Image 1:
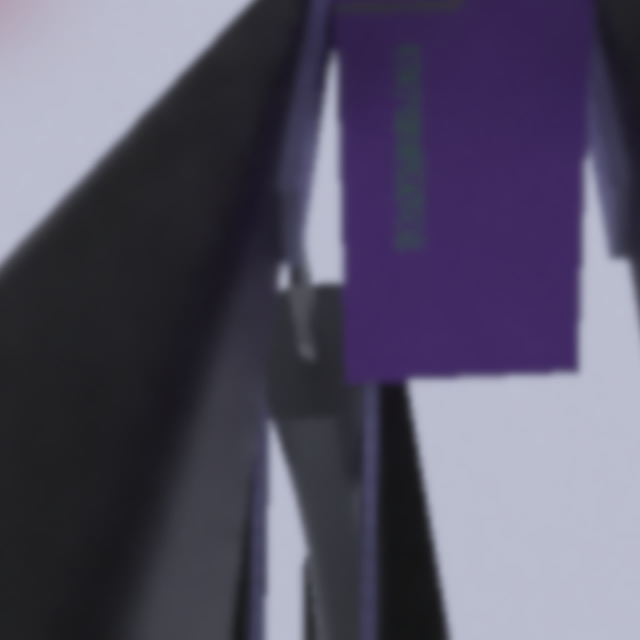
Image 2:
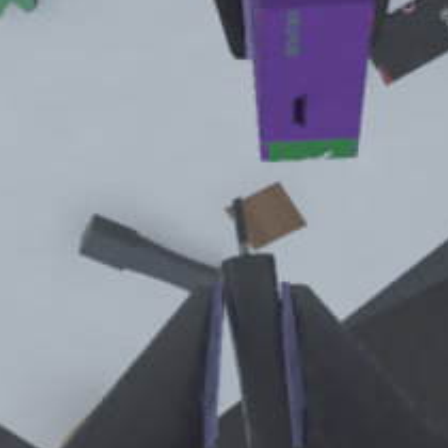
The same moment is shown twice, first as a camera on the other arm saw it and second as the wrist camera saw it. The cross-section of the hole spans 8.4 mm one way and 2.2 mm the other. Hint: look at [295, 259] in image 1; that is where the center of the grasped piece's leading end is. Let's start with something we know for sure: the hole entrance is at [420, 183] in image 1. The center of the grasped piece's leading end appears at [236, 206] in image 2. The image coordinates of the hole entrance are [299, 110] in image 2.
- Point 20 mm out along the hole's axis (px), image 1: [422, 364]
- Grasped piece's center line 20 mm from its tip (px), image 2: [255, 322]
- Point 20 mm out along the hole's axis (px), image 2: [311, 207]
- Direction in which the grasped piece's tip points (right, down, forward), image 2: [-0.15, -0.82, 0.56]
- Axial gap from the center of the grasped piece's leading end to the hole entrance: 13.8 mm
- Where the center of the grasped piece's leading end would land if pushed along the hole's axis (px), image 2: [232, 141]
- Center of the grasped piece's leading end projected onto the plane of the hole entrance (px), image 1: [289, 135]
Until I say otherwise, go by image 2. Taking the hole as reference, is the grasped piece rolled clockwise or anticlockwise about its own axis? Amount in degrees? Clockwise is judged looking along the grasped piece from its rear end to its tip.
1° anticlockwise
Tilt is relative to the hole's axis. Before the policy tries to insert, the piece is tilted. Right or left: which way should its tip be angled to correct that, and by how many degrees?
Right, 4 degrees
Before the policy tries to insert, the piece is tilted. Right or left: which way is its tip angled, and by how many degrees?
Left, 4 degrees
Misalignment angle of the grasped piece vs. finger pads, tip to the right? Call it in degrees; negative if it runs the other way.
-8
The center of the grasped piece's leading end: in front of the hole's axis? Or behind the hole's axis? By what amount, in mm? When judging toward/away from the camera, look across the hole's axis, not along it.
6.2 mm behind
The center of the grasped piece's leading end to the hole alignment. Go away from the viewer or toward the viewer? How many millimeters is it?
6.2 mm toward
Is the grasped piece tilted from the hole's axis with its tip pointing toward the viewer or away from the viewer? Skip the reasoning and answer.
Toward
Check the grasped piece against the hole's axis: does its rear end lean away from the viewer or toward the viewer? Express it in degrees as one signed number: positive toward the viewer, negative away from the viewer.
-8
